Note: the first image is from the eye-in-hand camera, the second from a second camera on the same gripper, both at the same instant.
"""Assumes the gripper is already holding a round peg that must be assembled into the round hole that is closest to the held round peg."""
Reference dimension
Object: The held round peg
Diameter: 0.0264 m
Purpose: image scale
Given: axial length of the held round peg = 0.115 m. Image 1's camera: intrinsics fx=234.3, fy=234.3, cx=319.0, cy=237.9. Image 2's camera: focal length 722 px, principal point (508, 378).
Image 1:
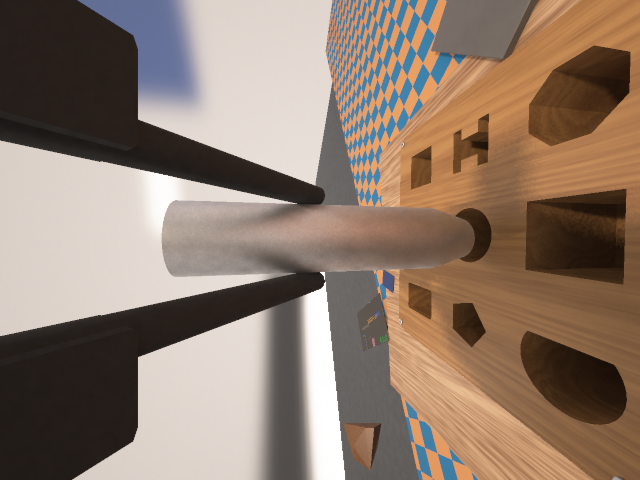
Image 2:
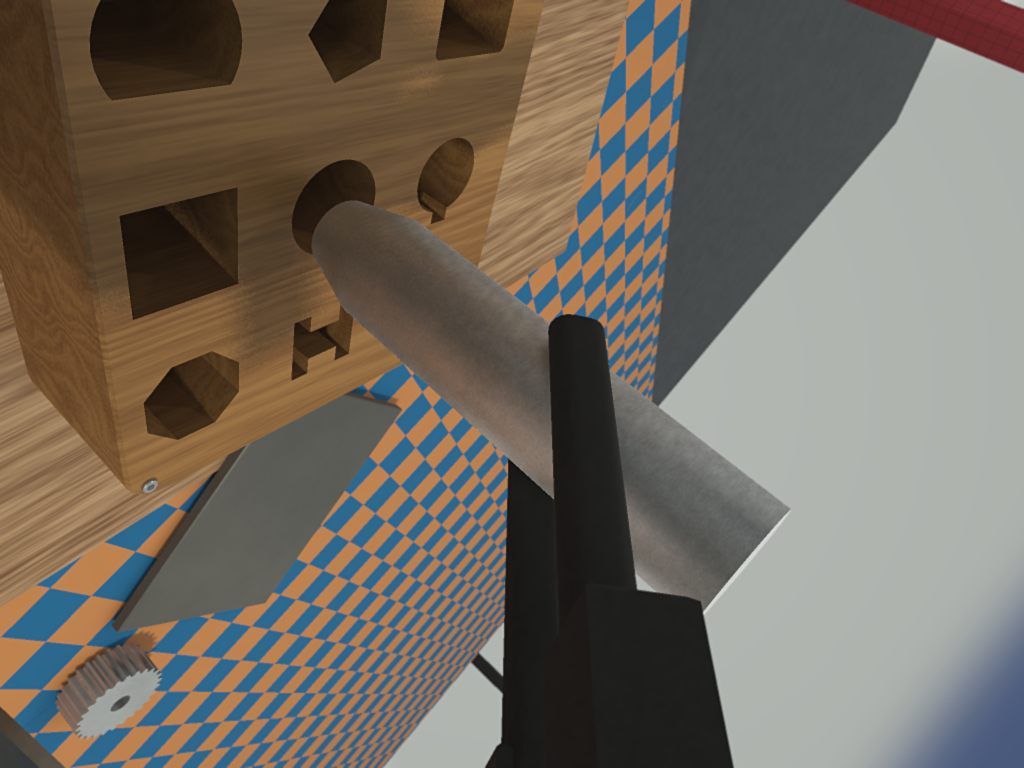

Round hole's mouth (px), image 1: (467, 235)
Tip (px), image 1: (457, 238)
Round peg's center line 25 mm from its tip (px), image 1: (409, 238)
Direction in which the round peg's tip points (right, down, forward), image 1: [0.98, 0.00, 0.22]
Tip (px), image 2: (343, 234)
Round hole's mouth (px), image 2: (335, 208)
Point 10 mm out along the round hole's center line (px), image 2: (361, 228)
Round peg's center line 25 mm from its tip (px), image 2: (410, 290)
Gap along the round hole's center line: 11 mm
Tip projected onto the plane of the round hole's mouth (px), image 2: (312, 211)
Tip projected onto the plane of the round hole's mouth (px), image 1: (479, 238)
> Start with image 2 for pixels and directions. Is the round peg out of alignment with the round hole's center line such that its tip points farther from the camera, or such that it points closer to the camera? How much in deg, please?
2.7° farther
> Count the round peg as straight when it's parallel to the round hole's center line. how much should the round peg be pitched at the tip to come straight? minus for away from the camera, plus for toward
+2.7°
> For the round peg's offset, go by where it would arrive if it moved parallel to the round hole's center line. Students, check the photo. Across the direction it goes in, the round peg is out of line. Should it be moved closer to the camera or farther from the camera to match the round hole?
Farther
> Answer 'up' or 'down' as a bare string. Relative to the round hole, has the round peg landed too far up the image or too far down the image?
down
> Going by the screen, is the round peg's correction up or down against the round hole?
The correction is up on the screen.
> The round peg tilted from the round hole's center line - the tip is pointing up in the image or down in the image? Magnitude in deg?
2.4° up
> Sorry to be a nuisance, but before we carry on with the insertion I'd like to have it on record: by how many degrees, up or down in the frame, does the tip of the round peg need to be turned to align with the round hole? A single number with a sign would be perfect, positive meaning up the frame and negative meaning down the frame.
-2.4°
